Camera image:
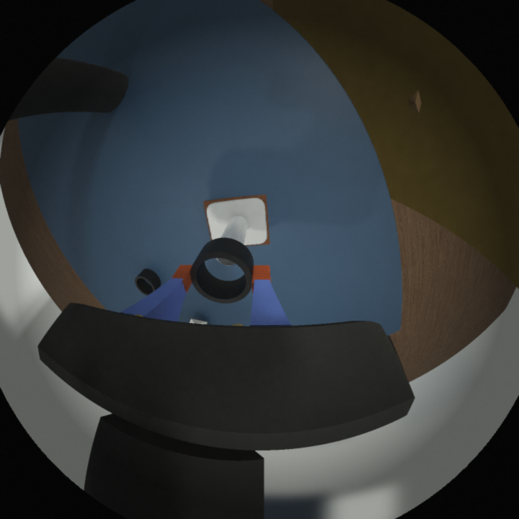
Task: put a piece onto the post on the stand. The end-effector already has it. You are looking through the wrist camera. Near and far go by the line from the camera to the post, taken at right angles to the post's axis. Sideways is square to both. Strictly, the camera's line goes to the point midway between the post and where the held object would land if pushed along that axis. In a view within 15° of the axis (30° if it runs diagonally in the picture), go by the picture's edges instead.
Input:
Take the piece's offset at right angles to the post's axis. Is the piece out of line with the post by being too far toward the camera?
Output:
No
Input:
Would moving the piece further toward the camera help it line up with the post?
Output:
Yes
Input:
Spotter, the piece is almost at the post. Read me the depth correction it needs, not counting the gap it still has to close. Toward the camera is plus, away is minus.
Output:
+1 mm
